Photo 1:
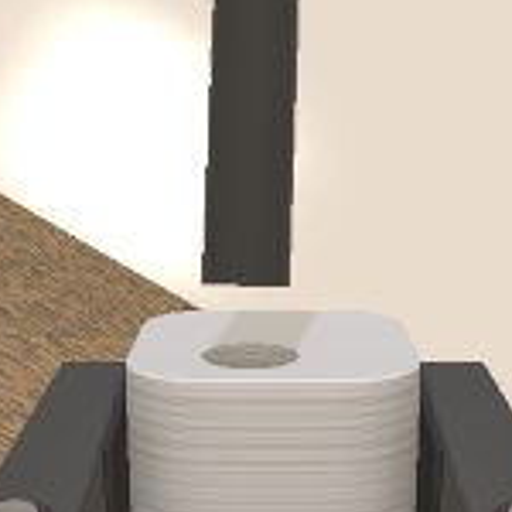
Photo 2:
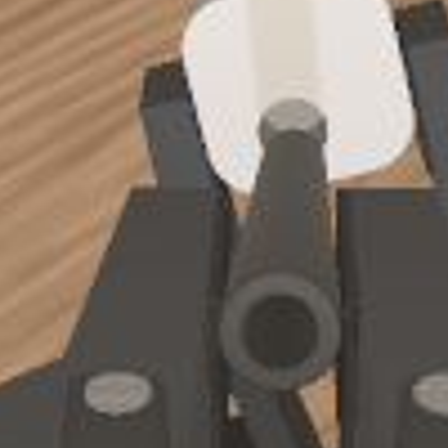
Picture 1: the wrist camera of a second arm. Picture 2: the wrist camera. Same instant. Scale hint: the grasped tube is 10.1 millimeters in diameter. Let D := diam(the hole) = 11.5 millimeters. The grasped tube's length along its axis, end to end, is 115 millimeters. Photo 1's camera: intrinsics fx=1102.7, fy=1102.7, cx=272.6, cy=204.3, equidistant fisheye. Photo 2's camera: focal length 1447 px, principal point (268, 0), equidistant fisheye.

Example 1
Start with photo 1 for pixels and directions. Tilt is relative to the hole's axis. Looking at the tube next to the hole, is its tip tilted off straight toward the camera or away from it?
Its tip is tilted off toward the camera.
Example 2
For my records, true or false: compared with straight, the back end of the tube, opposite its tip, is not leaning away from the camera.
False
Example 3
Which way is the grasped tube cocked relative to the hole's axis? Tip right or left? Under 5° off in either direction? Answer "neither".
neither
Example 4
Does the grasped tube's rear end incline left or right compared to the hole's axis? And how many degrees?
Right, 2°
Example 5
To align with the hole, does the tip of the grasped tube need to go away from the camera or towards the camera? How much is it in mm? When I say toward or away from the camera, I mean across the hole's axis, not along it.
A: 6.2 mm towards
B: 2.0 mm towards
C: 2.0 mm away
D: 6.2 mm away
C
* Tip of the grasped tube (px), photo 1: (245, 285)
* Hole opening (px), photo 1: (250, 355)
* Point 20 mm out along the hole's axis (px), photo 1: (249, 185)
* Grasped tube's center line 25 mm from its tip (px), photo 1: (253, 68)
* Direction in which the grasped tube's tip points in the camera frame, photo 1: [-0.04, 1.00, -0.07]
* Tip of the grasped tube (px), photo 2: (293, 160)
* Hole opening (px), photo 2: (293, 131)
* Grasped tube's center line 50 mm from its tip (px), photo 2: (289, 208)
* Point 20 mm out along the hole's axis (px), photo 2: (293, 171)
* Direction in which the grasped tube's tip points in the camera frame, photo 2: [0.03, -0.01, 1.00]
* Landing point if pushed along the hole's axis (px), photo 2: (293, 143)
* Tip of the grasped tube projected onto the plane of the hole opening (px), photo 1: (245, 360)
